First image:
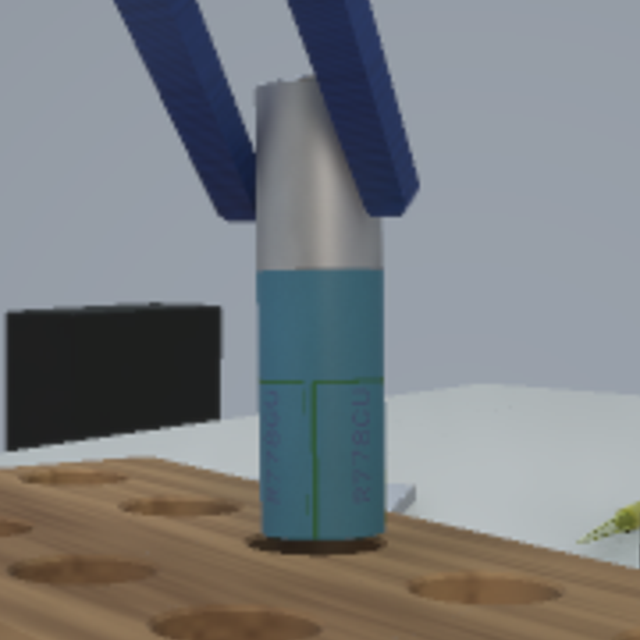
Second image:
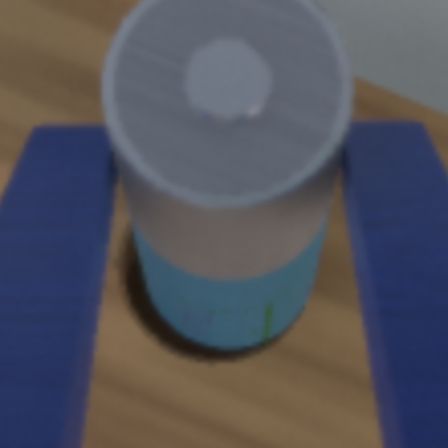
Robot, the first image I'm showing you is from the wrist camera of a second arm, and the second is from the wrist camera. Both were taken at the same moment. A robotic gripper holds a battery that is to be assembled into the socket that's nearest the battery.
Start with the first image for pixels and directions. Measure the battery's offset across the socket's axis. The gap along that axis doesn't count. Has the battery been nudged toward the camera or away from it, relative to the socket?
Toward it

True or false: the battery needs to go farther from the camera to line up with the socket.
True

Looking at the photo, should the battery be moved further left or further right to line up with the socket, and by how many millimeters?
Further left, 1.3 mm

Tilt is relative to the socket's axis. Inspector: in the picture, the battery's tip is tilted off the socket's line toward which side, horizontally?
Right

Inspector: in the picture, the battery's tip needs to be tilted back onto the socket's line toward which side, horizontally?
Left

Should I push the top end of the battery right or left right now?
Right

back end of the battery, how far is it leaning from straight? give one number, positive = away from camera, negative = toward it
+2°

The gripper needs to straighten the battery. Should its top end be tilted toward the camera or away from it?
toward
